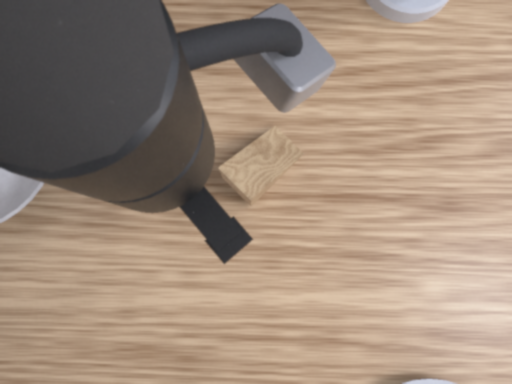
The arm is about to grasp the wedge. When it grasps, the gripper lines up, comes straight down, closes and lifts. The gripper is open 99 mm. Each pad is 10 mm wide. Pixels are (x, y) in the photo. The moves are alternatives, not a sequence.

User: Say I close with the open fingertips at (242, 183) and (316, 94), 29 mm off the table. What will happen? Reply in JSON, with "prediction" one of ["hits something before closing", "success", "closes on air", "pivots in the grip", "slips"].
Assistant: {"prediction": "hits something before closing"}

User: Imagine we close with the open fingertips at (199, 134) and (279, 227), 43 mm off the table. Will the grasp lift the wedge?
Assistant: Yes

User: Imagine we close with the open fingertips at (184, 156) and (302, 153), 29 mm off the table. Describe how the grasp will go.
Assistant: It slips out of the fingers as they lift.

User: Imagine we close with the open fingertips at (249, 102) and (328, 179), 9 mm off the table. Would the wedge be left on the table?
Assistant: Yes

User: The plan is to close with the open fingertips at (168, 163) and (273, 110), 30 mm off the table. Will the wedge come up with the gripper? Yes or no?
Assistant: No

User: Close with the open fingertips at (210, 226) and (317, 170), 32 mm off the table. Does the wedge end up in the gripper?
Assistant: No

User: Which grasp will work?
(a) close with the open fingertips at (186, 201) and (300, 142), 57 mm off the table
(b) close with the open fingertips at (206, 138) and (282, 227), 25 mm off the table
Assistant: (b)
